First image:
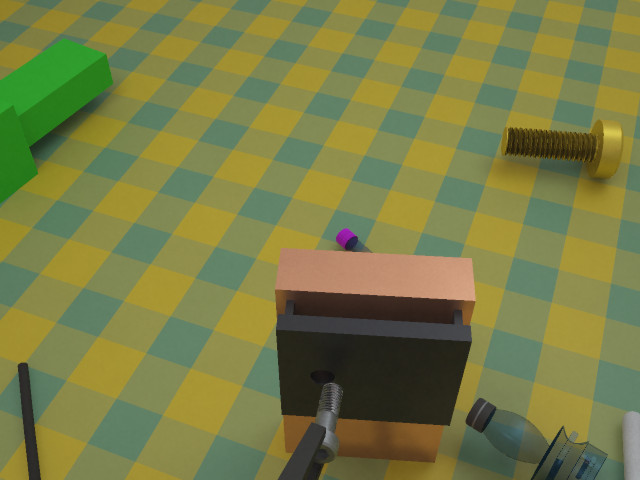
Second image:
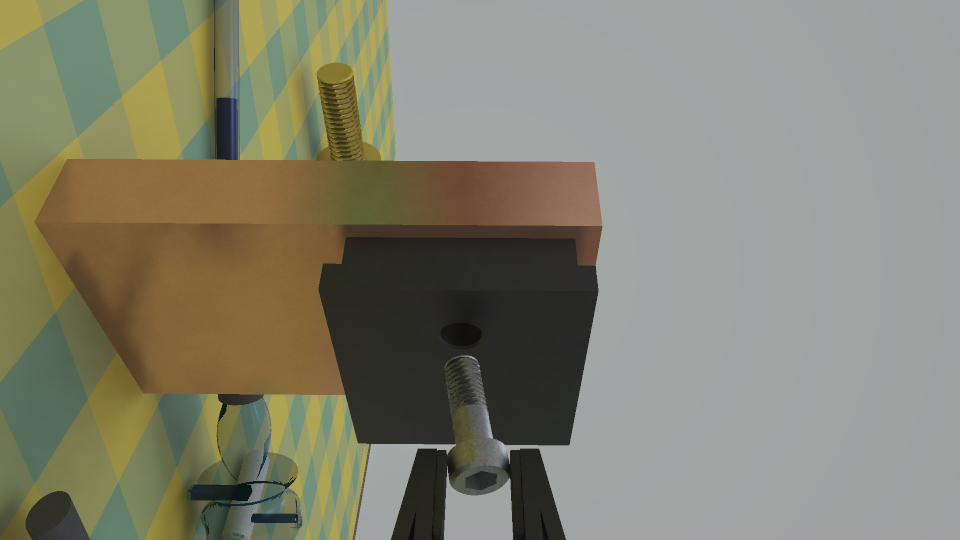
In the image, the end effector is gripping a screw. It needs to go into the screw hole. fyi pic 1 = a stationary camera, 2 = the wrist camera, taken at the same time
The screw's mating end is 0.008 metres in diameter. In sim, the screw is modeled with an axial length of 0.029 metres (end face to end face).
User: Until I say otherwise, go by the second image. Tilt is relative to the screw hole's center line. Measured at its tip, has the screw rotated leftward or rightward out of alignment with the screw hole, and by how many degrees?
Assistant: Leftward, 9°
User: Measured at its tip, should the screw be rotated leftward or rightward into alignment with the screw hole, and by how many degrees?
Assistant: Rightward, 9°
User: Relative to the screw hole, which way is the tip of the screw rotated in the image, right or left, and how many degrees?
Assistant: Left, 9 degrees
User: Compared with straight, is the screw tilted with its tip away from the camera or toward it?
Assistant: It's tilted with its tip away from the camera.
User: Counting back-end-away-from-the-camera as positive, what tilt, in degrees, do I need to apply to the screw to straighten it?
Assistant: 6 degrees
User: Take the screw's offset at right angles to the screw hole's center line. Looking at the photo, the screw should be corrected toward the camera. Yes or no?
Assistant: Yes
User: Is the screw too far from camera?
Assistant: Yes
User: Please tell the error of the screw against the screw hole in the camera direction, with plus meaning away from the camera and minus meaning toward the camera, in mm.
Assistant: +4.2 mm
